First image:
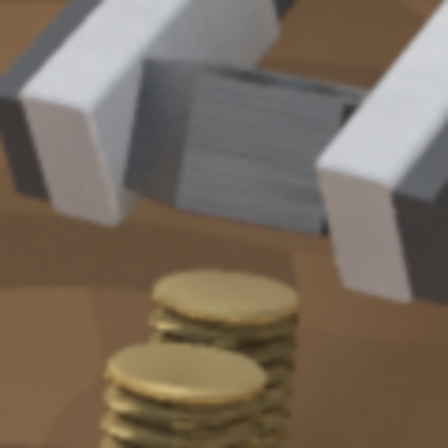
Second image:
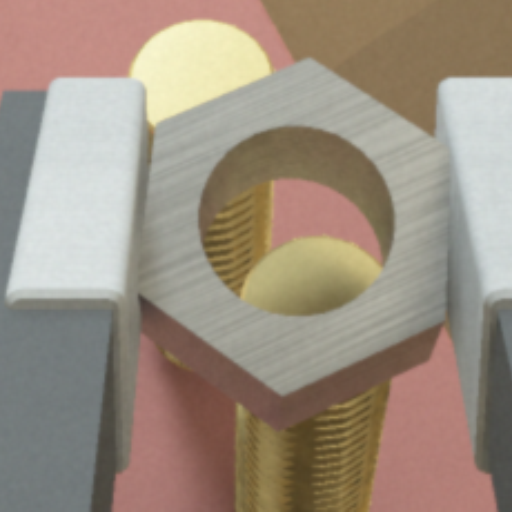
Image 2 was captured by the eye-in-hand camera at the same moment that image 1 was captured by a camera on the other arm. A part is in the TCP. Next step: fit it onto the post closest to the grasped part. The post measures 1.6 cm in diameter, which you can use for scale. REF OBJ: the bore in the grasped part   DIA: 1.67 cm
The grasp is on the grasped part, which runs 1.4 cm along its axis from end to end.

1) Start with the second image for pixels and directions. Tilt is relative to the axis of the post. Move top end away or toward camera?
away

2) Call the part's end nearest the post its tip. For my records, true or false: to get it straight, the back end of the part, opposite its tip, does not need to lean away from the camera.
False

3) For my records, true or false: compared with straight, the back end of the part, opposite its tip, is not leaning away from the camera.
True

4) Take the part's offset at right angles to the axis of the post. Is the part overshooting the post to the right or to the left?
left

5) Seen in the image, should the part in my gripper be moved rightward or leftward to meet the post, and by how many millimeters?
Rightward, 3 mm

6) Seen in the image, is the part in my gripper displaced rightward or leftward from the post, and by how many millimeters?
Leftward, 3 mm
